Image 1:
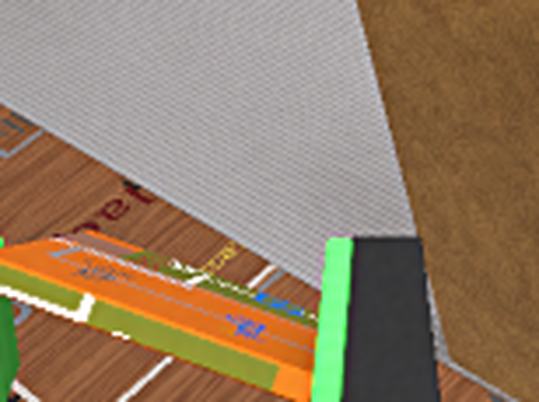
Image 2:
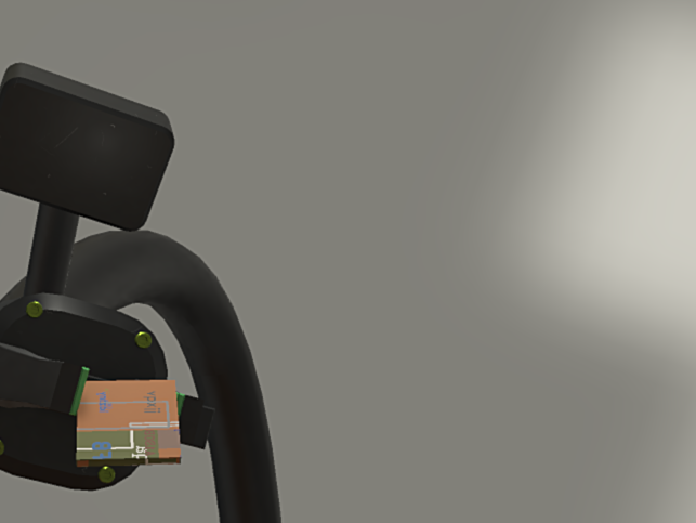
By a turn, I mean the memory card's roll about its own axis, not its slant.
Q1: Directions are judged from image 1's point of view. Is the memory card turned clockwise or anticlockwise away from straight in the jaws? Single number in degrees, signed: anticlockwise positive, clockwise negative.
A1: -19.2
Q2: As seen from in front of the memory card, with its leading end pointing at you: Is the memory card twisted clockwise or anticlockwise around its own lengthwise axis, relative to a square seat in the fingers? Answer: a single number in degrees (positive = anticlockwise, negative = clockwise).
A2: 19.2
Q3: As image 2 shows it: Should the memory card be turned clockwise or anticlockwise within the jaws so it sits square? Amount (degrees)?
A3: 19.2 degrees clockwise
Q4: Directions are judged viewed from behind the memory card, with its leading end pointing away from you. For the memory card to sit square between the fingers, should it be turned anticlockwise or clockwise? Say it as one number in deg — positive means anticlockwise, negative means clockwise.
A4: 19.2
